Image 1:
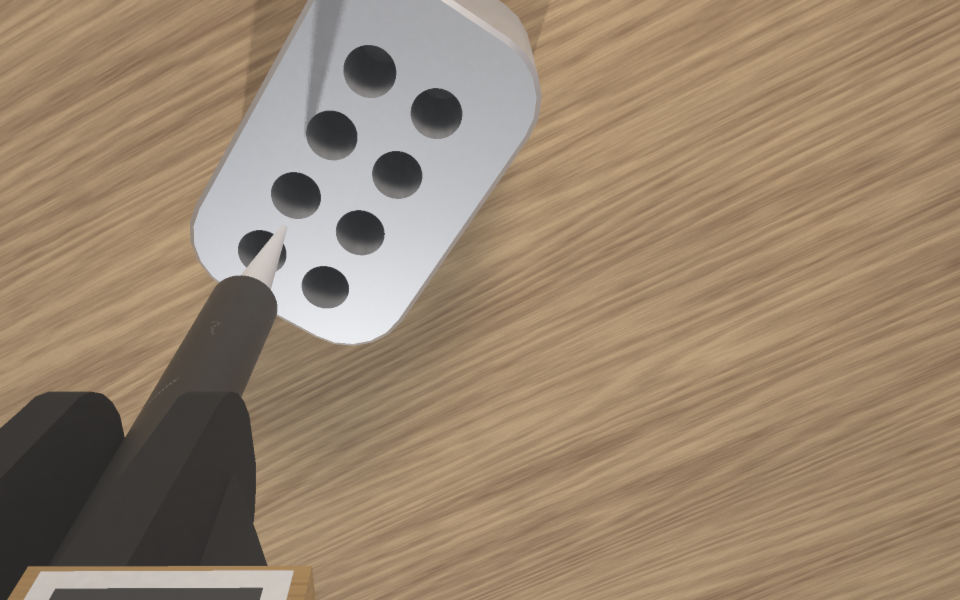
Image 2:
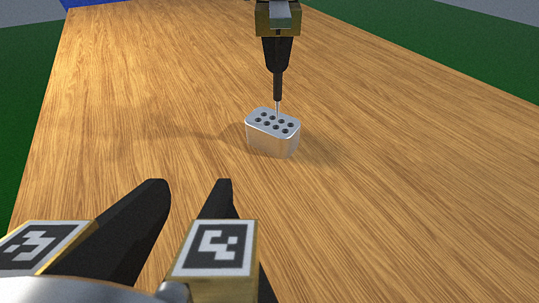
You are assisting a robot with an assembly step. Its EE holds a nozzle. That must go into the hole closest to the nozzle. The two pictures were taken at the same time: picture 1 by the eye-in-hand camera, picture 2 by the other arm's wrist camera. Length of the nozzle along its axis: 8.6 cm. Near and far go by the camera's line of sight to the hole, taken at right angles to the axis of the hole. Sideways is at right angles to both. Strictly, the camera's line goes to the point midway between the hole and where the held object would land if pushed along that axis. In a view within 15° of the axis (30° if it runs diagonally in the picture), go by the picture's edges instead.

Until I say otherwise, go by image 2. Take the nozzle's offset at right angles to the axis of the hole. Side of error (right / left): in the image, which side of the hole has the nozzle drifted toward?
Right
